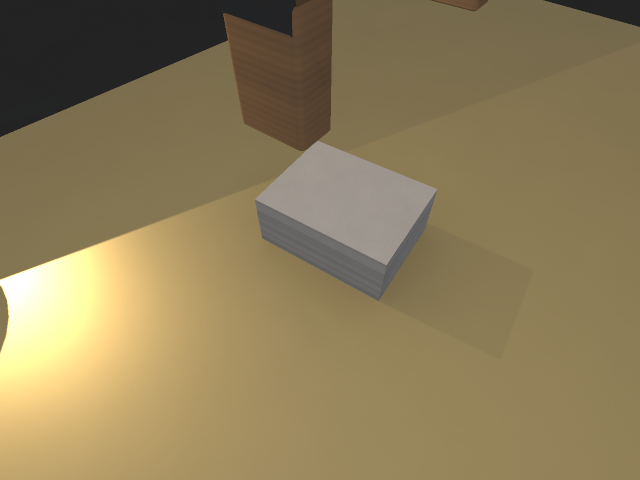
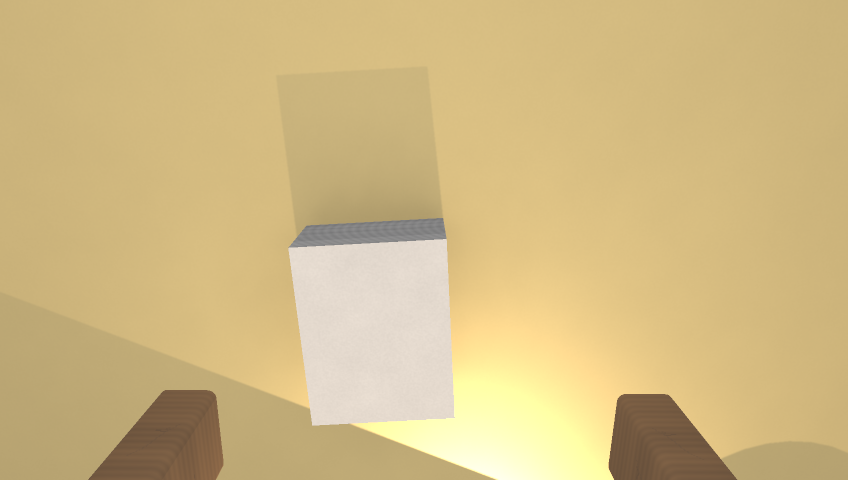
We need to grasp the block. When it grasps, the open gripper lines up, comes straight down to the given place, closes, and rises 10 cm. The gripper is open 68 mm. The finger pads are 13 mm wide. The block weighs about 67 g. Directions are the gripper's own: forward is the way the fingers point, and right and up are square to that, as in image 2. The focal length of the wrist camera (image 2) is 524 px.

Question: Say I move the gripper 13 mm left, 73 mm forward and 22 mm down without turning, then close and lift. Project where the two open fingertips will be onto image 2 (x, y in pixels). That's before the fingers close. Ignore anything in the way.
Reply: (272, 345) and (485, 347)

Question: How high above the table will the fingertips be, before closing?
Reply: 23 mm

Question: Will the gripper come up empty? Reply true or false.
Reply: false

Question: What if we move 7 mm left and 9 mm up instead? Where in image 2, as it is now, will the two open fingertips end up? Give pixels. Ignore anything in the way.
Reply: (176, 383) and (578, 387)

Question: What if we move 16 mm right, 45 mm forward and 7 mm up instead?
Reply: (346, 295) and (614, 298)
